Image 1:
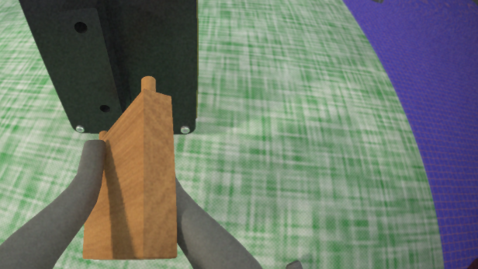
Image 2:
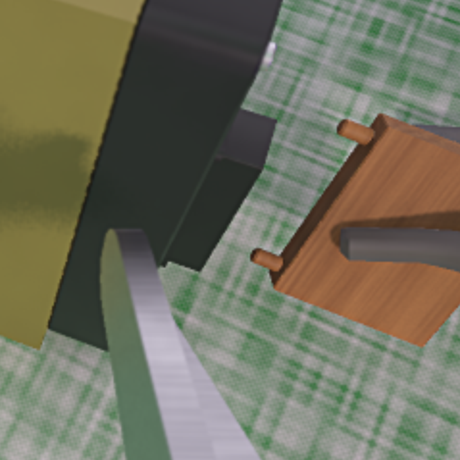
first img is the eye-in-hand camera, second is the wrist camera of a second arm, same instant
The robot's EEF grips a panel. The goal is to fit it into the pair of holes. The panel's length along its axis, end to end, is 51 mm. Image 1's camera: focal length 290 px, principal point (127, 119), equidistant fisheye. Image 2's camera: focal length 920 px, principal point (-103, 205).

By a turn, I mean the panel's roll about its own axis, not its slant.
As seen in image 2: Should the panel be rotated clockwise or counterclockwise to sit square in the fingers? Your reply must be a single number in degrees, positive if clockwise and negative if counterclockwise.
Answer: 22
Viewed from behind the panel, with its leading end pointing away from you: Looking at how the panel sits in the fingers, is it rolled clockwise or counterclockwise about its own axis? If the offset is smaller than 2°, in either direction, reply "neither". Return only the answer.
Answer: Clockwise
